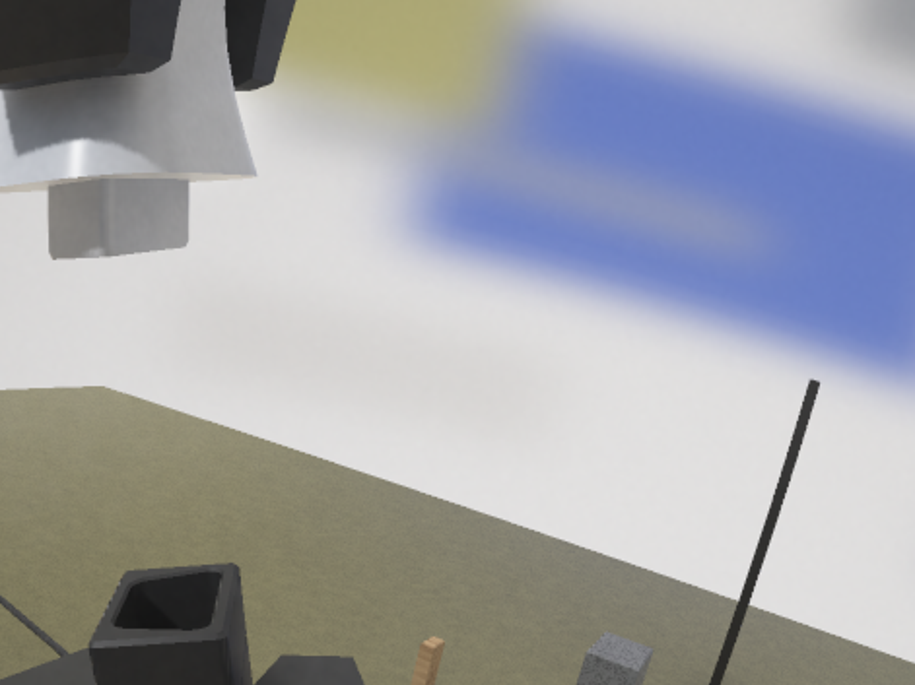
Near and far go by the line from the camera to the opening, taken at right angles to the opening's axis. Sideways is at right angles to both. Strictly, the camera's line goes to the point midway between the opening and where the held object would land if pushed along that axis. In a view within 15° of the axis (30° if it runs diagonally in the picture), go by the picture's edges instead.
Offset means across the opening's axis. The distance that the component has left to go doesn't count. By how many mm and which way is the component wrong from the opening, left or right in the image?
2 mm left

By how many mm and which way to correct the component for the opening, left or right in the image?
2 mm right

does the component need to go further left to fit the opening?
no

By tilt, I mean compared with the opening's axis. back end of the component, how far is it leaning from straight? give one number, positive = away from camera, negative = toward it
-3°

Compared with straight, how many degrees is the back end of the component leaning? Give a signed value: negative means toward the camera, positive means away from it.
-3°

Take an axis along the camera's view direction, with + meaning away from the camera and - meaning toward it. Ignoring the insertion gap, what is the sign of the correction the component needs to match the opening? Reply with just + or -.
-

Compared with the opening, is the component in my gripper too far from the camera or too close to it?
It's too far from the camera.

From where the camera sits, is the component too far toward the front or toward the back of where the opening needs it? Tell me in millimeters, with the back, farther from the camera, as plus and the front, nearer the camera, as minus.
+4 mm
